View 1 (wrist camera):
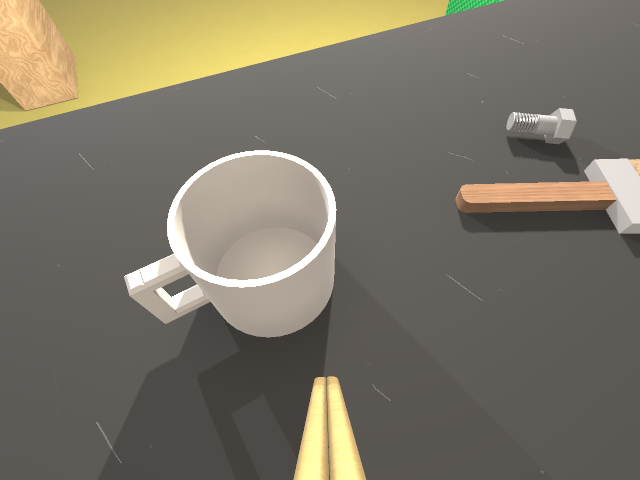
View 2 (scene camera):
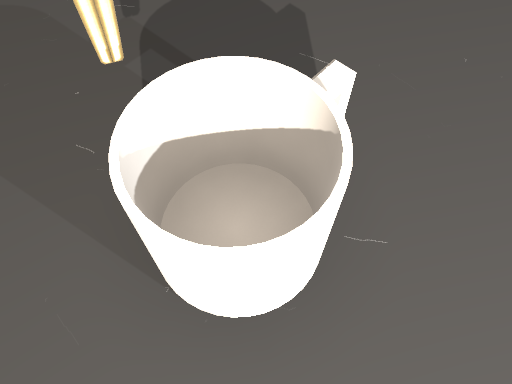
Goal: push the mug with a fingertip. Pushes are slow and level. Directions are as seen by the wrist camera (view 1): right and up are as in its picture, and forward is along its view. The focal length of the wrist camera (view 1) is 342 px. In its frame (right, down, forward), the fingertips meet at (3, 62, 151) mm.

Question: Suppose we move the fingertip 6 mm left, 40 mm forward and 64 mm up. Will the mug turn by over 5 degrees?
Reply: Yes.

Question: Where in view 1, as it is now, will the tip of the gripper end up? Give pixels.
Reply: (314, 235)

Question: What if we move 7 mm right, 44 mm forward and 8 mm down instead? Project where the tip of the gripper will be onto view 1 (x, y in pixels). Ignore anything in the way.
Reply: (337, 363)

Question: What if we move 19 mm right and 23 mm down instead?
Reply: (370, 432)

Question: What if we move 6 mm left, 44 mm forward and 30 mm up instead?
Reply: (314, 295)

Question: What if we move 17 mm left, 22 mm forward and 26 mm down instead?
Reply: (291, 415)
